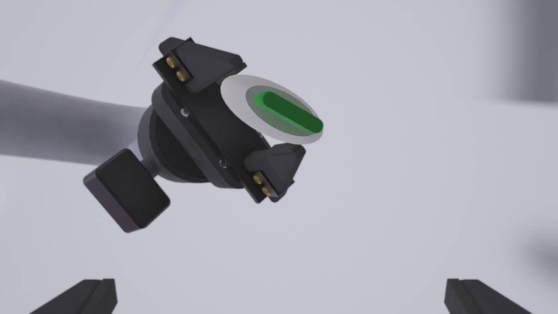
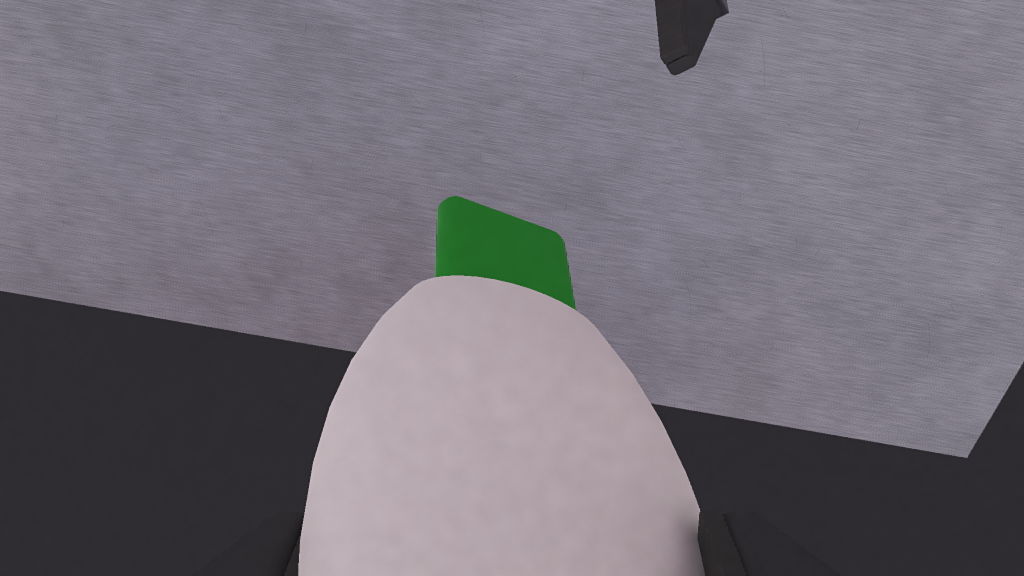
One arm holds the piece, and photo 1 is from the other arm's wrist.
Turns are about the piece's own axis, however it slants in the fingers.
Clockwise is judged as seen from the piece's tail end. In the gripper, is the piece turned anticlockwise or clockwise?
Clockwise
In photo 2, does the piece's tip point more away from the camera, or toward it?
Away
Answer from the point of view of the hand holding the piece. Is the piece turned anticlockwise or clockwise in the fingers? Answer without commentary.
Clockwise
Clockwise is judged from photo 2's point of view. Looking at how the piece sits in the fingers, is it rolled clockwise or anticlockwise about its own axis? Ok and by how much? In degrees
Clockwise, 25°
